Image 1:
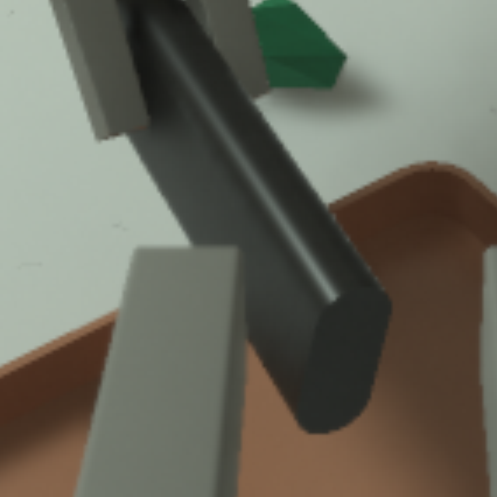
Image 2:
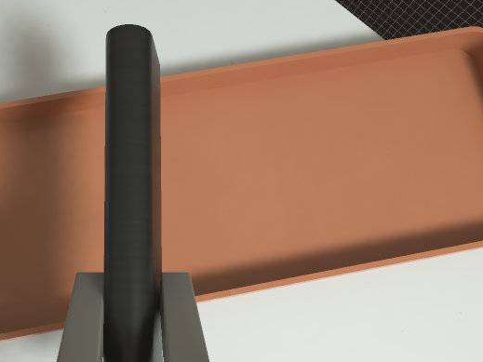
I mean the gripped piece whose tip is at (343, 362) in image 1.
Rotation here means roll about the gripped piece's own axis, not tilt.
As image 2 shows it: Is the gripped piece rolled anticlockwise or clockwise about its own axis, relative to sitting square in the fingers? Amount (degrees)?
anticlockwise, 10.4°
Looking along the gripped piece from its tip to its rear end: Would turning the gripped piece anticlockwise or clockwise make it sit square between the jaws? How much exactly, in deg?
anticlockwise, 10.4°
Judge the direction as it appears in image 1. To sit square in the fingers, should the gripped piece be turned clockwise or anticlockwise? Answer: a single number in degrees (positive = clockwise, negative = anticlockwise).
-10.4
